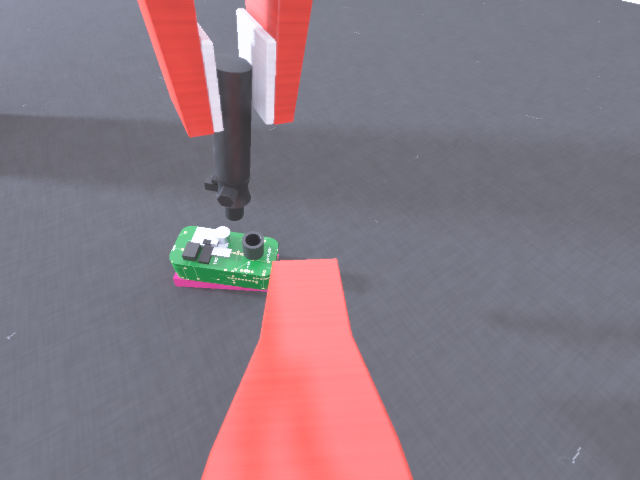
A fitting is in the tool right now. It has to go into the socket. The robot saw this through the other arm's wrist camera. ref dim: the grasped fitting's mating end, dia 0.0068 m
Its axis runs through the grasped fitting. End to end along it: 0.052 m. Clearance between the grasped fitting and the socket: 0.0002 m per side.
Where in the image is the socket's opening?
(253, 239)
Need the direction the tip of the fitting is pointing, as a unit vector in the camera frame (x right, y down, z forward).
[-0.21, 0.63, 0.75]
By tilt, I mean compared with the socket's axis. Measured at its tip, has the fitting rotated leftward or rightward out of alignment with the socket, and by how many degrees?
Leftward, 3°
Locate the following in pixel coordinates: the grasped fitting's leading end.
(234, 214)
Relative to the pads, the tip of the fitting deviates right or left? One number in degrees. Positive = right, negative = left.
-4
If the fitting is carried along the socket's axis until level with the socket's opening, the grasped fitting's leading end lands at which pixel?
(238, 253)
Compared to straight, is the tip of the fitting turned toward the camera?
Yes
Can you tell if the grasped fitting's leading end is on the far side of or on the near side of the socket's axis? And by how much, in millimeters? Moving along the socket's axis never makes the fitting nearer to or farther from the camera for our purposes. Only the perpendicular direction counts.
near side, 7 mm
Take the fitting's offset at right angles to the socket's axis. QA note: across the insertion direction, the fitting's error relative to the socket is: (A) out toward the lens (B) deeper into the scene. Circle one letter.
A
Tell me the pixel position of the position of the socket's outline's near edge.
(253, 245)
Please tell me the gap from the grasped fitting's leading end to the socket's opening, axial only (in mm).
26 mm
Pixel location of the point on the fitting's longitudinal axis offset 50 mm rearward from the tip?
(229, 71)
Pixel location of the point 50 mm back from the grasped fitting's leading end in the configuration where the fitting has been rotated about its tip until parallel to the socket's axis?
(217, 74)
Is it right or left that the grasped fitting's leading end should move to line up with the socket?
right
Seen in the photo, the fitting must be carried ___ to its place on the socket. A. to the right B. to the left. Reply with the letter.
A
